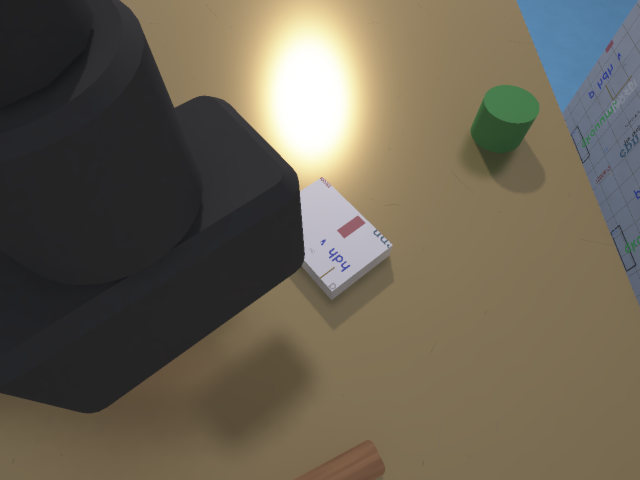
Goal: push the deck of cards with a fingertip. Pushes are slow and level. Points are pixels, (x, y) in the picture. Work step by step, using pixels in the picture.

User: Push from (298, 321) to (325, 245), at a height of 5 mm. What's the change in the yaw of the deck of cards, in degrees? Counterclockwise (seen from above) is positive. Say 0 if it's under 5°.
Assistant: Center of mass: (326, 234)
Looking along the push, its line passes 1 mm right of the center of mass.
The fingertip meets that side 34° from head-on, so it slides along it, and the force ends up right of the center of mass.
That turns it counterclockwise.
Answer: 14
